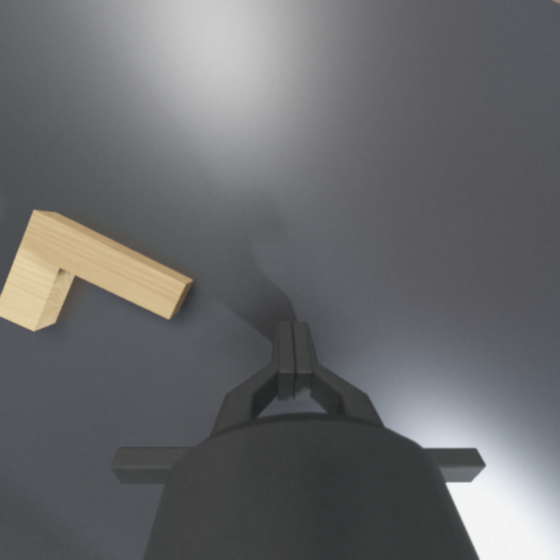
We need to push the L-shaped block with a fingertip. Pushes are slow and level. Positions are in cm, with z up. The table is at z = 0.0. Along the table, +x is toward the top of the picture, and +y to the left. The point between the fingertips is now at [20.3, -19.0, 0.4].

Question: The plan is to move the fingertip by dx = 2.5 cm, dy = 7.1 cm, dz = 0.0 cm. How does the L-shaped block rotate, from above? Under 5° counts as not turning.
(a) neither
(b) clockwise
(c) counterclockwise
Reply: a

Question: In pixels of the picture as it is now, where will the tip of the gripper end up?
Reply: [145, 288]

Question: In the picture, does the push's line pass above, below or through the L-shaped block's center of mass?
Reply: Through it

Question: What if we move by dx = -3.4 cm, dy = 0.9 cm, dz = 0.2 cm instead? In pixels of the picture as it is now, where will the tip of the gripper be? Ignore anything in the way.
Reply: [273, 399]

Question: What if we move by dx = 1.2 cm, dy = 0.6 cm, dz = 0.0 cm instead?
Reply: [279, 312]
